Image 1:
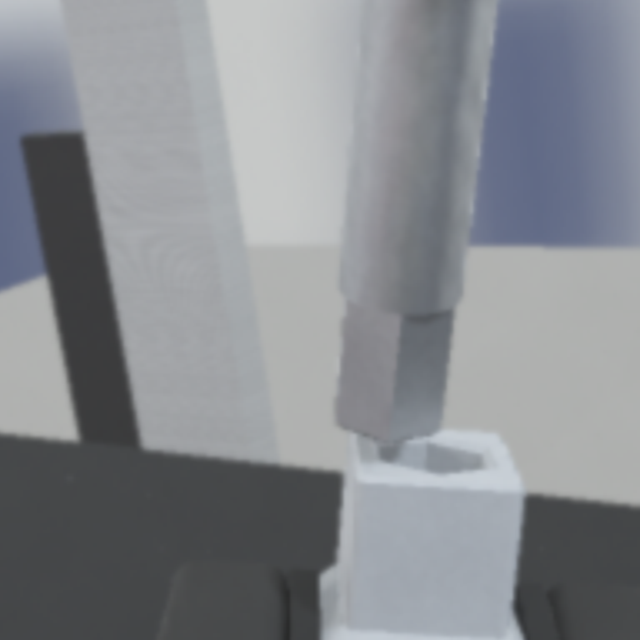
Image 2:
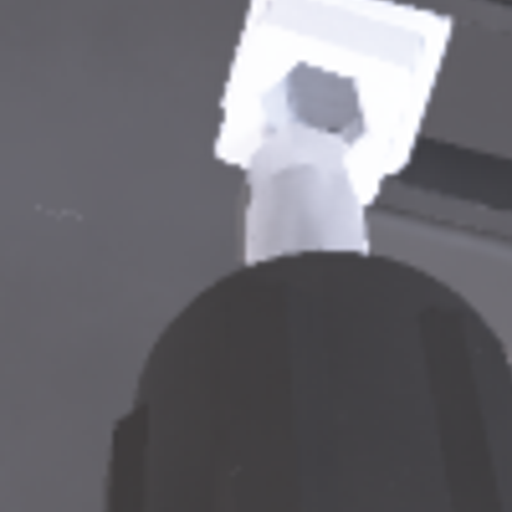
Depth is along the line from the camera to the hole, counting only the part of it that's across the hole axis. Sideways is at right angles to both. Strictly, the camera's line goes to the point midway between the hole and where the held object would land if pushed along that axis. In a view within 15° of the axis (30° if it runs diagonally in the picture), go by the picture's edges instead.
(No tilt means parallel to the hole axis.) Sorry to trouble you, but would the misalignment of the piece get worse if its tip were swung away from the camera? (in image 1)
Yes
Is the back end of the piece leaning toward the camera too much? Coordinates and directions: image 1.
Yes
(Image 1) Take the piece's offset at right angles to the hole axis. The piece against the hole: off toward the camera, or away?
toward the camera
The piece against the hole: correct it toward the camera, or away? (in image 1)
away
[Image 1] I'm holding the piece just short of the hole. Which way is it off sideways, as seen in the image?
Left.
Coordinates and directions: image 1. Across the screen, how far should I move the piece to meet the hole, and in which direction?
3.5 mm to the right
